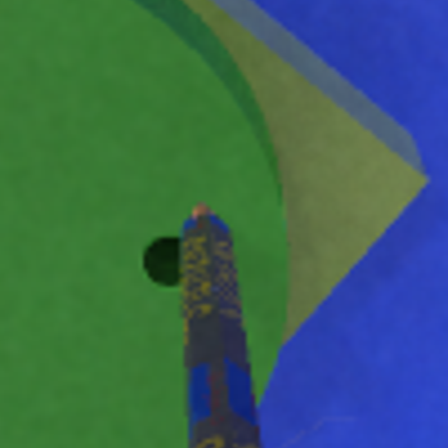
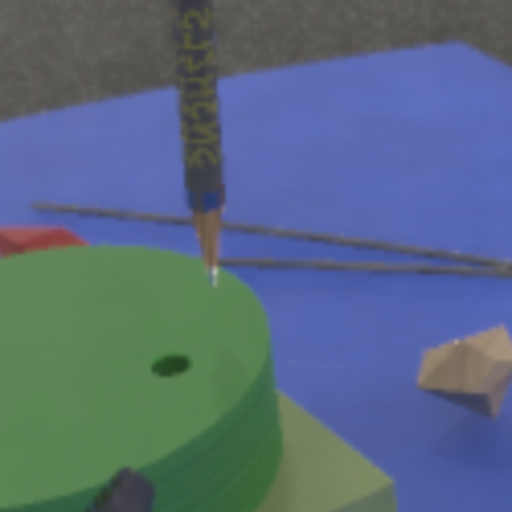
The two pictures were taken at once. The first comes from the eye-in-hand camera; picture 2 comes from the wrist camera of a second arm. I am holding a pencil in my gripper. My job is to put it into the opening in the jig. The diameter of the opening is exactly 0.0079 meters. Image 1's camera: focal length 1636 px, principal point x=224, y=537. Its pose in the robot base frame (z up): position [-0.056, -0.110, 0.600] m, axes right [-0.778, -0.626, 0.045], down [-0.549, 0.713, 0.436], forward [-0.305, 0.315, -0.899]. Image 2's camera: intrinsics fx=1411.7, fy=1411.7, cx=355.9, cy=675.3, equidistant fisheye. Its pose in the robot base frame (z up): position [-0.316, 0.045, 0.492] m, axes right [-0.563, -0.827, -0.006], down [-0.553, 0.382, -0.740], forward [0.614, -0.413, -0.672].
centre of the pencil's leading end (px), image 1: x=201, y=202
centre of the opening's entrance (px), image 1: x=169, y=263
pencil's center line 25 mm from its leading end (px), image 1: x=206, y=255
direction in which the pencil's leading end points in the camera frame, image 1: [-0.04, -0.45, 0.89]
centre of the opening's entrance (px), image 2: x=170, y=363
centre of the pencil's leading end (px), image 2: x=212, y=286
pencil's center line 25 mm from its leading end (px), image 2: x=203, y=167
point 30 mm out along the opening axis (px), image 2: x=147, y=223
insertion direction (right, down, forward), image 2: [0.07, 0.71, 0.70]
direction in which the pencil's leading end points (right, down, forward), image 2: [0.02, 0.73, 0.68]
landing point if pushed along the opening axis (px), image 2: x=219, y=332
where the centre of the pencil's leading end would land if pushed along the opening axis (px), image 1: x=202, y=181
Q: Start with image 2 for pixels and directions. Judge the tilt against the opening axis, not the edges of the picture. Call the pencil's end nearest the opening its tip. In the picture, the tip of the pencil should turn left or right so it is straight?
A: right
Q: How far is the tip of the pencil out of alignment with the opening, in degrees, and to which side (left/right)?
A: 3 degrees, left
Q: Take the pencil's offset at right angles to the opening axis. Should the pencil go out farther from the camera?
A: No
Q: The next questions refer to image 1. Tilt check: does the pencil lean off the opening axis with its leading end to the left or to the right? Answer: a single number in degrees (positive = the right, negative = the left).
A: -2
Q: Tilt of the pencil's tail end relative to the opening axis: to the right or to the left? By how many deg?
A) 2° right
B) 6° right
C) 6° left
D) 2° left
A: A
